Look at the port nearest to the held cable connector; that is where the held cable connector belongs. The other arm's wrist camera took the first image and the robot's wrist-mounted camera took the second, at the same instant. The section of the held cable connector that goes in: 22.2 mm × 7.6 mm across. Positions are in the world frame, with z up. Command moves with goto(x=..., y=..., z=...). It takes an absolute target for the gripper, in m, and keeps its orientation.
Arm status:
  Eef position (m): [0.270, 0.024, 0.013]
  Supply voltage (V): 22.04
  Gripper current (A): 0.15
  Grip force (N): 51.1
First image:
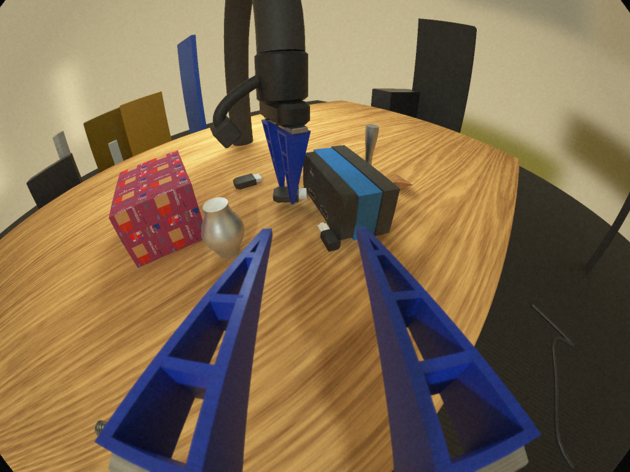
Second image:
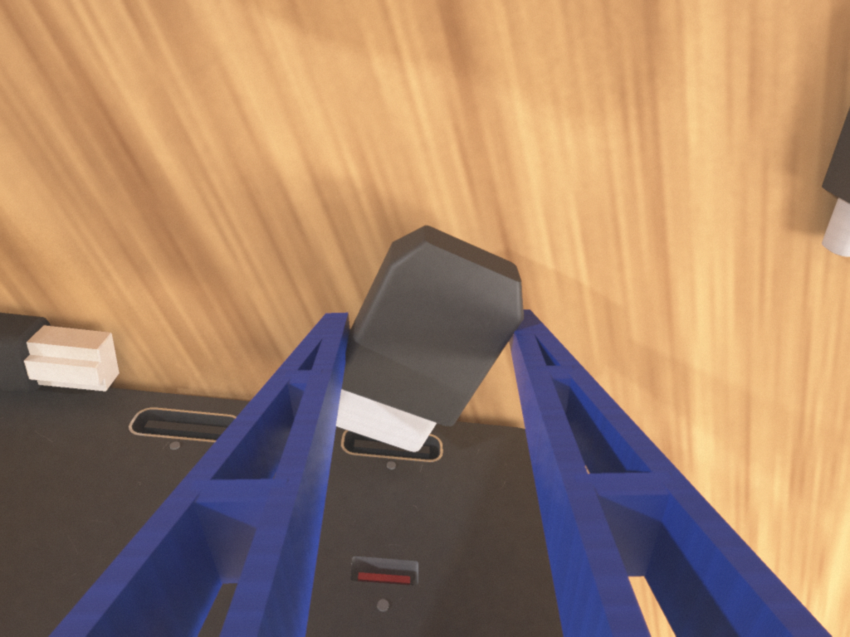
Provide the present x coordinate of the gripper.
0.270
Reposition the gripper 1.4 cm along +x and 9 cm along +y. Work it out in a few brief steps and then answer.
Now at [0.270, 0.024, 0.013]
Move by [0.014, 0.090, 0.000]
x: 0.270 + 0.014 = 0.284
y: 0.024 + 0.090 = 0.114
z: 0.013 + 0.000 = 0.013
So: goto(x=0.284, y=0.114, z=0.013)
